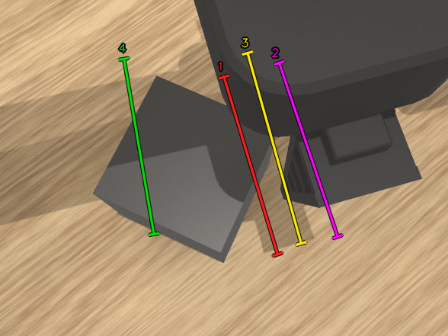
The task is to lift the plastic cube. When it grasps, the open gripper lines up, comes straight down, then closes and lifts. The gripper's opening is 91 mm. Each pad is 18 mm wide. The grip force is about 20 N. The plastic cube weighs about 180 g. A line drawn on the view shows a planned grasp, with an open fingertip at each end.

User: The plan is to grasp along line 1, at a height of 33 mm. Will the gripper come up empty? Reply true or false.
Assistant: true
